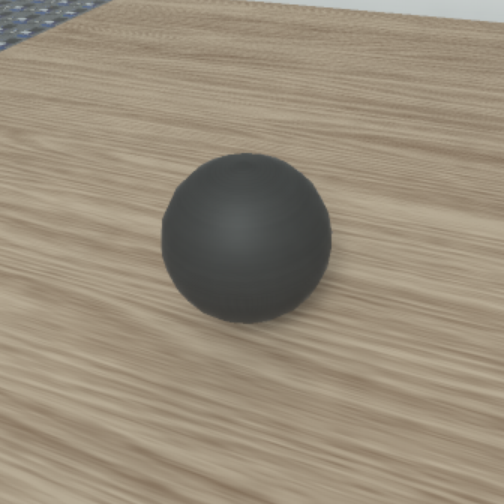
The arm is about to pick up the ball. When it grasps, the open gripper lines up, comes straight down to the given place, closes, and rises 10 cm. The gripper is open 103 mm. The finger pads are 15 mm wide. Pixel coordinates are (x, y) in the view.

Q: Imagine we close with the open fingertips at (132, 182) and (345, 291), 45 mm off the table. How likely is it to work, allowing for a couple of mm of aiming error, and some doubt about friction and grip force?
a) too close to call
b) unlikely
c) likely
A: a
